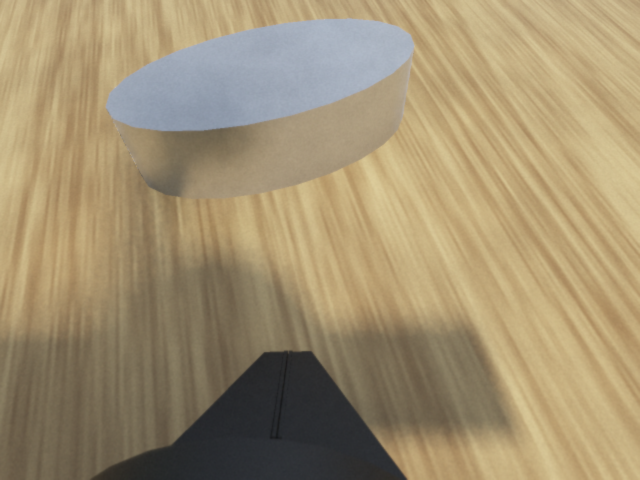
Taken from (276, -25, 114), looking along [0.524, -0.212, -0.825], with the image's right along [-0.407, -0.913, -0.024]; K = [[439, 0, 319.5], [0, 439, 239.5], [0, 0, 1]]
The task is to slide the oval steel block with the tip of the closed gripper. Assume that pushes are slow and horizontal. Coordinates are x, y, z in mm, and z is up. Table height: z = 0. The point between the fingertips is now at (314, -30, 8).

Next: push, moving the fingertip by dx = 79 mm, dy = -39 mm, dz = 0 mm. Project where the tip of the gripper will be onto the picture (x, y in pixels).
(309, 119)

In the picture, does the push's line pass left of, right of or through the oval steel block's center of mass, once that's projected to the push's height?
Right of it

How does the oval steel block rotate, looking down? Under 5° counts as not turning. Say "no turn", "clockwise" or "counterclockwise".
counterclockwise

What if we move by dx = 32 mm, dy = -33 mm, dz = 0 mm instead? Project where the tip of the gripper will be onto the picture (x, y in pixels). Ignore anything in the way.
(352, 219)
